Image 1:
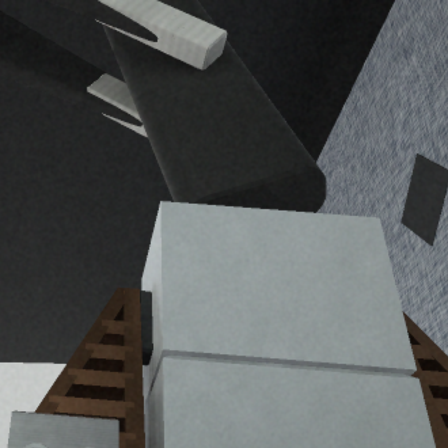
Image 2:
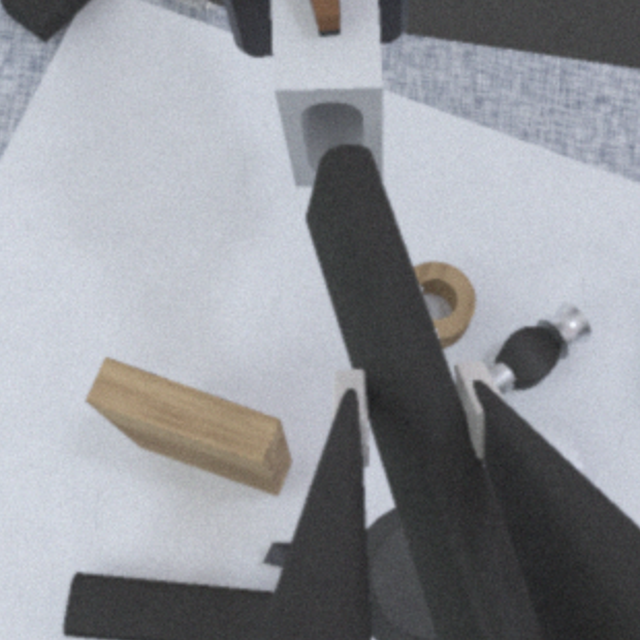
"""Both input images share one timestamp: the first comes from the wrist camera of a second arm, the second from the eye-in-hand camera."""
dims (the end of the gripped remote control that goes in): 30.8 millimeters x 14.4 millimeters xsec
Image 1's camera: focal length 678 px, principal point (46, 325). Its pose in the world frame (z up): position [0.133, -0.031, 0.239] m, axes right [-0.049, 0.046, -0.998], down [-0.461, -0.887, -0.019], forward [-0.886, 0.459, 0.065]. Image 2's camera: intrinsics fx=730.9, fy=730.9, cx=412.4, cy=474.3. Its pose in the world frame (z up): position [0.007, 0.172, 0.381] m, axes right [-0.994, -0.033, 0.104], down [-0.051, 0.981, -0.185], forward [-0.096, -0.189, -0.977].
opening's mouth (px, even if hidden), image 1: (251, 251)
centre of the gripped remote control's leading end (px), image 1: (256, 210)
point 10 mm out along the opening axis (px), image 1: (247, 215)
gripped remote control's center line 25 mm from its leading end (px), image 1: (224, 152)
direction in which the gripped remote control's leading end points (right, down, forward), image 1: [0.09, 0.69, -0.72]
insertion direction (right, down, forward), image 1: [-0.08, 0.84, -0.54]
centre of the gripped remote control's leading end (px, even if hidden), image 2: (337, 187)
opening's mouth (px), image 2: (334, 142)
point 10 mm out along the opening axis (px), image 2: (336, 177)
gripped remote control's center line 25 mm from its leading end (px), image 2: (363, 265)
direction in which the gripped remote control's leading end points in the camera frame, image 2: [-0.30, -0.91, 0.29]
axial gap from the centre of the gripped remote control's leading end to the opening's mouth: 12 mm
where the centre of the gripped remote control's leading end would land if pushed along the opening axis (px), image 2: (335, 147)
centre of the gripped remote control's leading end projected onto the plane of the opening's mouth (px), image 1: (261, 252)
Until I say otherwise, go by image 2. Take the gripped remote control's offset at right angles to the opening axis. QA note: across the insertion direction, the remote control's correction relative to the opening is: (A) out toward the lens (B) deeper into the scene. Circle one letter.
A
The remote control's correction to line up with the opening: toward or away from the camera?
Toward
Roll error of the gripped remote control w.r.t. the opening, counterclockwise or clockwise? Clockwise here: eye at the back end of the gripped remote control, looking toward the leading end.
clockwise
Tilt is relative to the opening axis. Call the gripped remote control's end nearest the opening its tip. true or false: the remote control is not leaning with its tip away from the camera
false
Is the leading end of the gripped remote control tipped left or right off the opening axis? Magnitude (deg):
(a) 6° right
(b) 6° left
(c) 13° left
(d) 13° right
c
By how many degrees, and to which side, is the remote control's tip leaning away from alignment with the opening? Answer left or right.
13 degrees, left
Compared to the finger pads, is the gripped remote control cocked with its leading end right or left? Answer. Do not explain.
left
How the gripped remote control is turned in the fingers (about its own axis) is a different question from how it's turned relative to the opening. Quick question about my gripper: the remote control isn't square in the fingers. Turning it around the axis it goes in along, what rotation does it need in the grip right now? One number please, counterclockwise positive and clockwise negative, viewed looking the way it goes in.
17°
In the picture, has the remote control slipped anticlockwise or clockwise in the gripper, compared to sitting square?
clockwise
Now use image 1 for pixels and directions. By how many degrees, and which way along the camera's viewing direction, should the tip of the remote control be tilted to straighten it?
10° away from the camera
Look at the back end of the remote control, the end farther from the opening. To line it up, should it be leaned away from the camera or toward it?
Toward it
